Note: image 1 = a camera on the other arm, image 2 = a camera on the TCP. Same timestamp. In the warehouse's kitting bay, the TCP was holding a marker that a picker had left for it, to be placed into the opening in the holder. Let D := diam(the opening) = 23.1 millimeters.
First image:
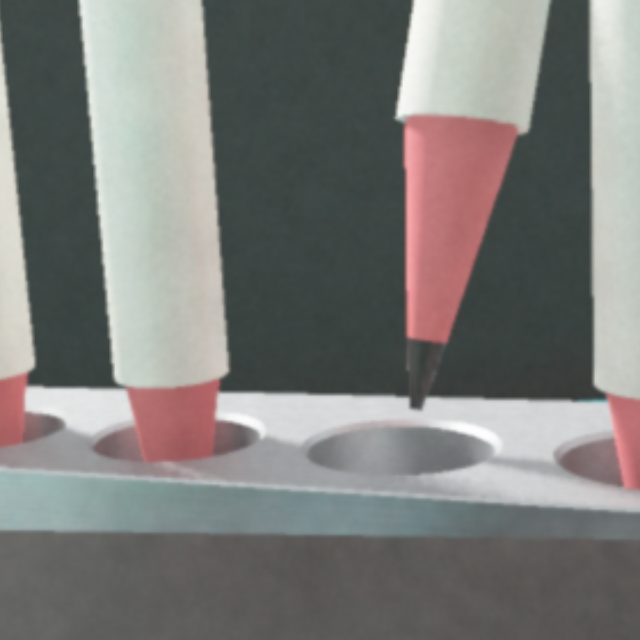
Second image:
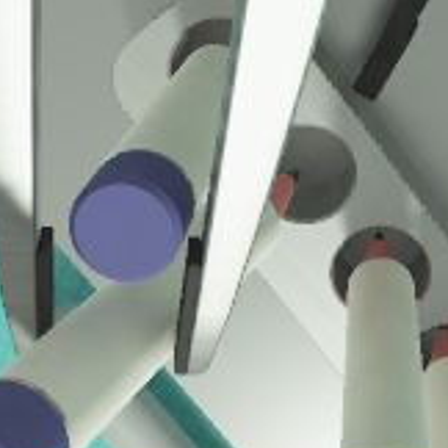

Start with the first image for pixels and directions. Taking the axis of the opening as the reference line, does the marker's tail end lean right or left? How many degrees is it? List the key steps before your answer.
Leading end at (415, 409)
30 mm back along its center line: (454, 167)
If it were straight, that would be at (405, 166)
The difference has a component of 49.9 px right
At about 8.64 px/mm, that's 49.9 / 8.64 = 5.8 mm
Its tail end leans asin(5.8 / 30) = 11° that way, so its leading end points left
Answer: right, 11°
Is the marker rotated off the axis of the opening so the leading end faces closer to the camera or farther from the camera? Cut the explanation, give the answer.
closer
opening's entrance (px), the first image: (399, 445)
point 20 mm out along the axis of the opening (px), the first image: (392, 288)
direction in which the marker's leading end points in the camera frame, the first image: [-0.13, 0.99, 0.09]
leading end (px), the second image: (297, 173)
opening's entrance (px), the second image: (304, 174)
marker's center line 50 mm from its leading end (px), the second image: (214, 249)
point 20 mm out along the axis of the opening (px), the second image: (299, 202)
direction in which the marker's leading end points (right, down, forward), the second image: [0.41, -0.46, 0.79]
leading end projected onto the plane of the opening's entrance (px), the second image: (298, 167)
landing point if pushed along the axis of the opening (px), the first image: (417, 446)
